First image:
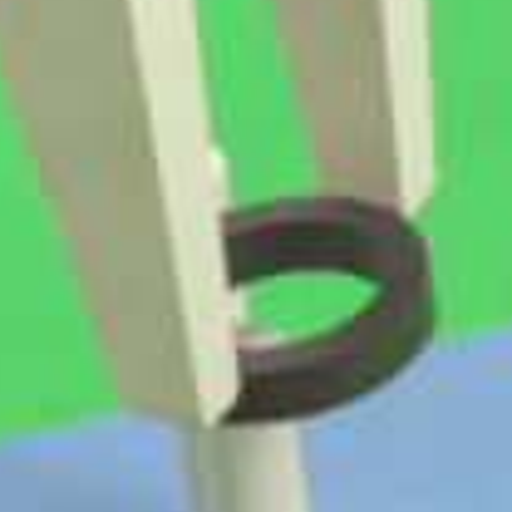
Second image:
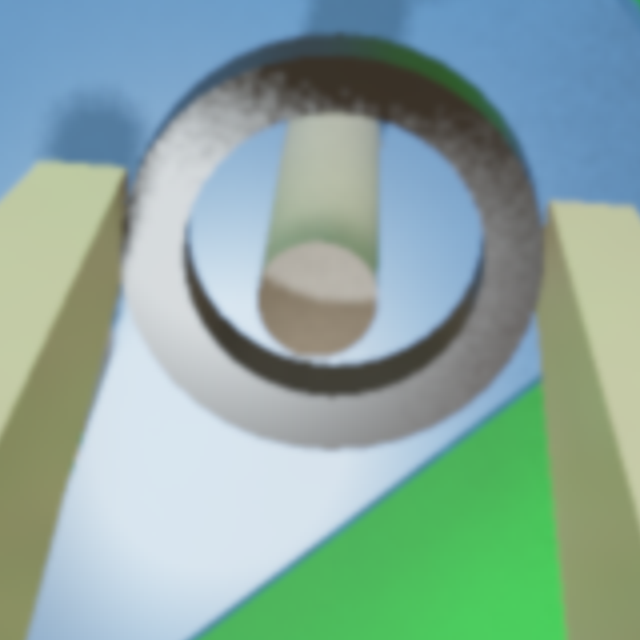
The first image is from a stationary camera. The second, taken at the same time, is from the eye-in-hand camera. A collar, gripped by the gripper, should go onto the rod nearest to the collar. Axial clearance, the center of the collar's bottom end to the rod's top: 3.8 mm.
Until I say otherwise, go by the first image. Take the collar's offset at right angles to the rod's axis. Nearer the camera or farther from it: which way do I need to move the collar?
Farther from it.

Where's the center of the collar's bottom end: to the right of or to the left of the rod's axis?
Right

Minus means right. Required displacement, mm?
4 mm

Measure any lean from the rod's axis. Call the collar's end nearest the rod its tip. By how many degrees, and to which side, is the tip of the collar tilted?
3° to the right

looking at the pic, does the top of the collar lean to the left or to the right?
left
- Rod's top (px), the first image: (236, 349)
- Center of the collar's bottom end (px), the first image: (286, 335)
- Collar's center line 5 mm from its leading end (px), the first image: (276, 286)
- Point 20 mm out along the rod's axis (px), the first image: (207, 155)
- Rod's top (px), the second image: (317, 300)
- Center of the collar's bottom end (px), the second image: (336, 228)
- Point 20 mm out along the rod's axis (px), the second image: (306, 408)
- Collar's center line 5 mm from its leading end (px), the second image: (334, 255)
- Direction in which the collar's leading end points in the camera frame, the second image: [-0.09, -0.29, 0.95]
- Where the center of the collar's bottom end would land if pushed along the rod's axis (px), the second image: (338, 212)
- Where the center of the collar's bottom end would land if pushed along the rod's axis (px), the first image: (291, 371)

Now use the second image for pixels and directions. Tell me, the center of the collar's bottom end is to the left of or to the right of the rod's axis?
Right

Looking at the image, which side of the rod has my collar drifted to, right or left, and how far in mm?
Right, 1 mm
